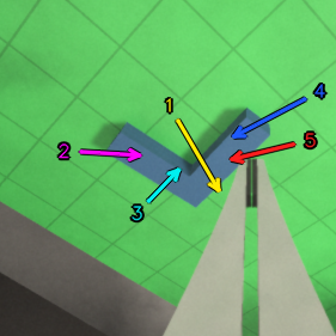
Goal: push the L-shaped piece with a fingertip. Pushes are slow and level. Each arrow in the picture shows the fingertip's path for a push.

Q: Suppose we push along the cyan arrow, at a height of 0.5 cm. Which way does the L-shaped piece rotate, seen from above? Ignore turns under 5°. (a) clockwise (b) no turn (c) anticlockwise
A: b
